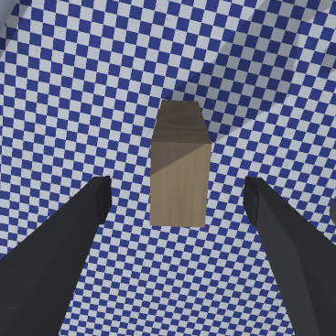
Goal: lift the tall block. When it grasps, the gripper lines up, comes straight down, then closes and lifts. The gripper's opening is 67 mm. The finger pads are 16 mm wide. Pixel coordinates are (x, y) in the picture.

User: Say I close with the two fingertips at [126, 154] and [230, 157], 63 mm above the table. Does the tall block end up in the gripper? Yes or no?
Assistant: Yes
